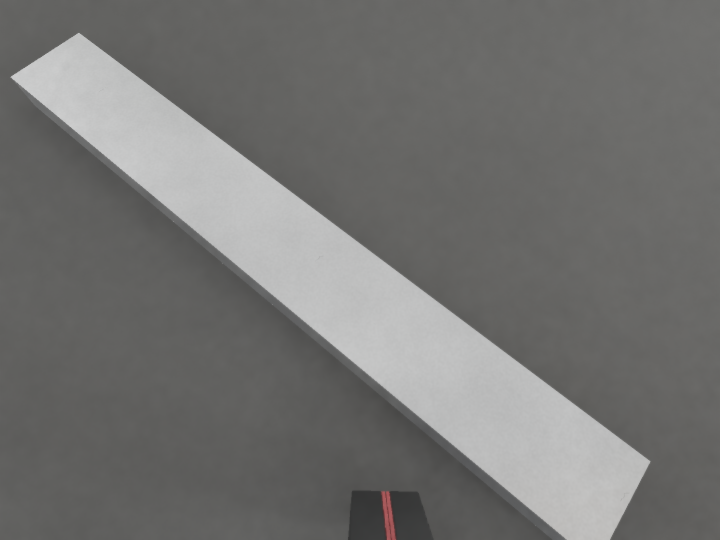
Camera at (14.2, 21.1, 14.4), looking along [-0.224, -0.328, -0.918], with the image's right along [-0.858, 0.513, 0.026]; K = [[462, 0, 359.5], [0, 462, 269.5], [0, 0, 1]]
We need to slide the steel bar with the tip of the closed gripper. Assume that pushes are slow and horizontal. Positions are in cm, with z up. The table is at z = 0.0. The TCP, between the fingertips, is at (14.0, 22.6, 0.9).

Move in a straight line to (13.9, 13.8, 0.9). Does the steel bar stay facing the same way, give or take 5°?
Yes.

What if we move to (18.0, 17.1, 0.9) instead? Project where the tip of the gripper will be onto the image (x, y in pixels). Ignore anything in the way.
(155, 411)
